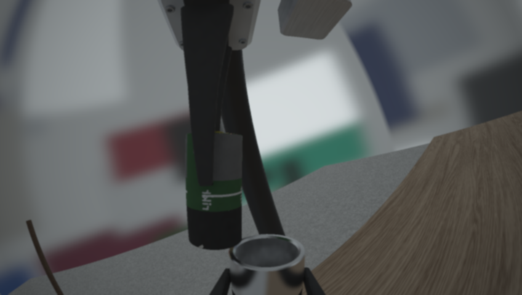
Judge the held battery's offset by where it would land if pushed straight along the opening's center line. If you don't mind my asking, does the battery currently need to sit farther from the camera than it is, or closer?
closer

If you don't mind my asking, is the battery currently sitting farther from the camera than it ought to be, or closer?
farther

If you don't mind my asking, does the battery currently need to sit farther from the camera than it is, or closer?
closer

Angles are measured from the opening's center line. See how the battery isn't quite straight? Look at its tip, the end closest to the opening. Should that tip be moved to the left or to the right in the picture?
Right

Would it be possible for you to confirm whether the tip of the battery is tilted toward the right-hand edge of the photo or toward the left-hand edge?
It is tilted toward the left-hand edge.

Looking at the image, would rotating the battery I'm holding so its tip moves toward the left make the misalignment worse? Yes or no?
Yes

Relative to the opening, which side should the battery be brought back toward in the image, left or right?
Right

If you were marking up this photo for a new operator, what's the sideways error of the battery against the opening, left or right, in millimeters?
Left, 23.6 mm

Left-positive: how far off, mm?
23.6 mm
